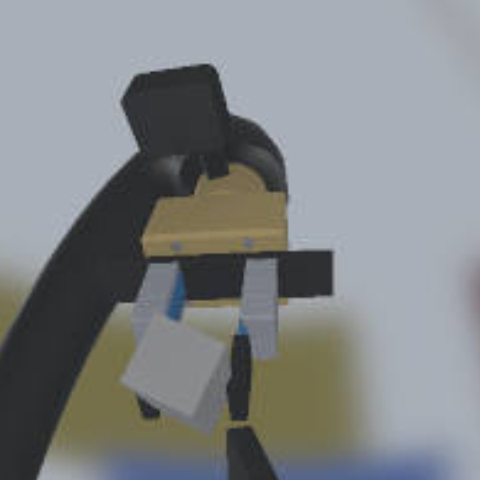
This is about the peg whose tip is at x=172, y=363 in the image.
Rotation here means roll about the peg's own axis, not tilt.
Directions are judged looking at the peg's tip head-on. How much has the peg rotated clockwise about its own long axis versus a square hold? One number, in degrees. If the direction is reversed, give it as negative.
24
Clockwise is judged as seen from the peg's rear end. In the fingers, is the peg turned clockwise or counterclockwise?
counterclockwise
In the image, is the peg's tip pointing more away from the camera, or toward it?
toward
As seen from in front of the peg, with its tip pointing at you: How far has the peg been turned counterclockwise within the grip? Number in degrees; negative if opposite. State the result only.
-24
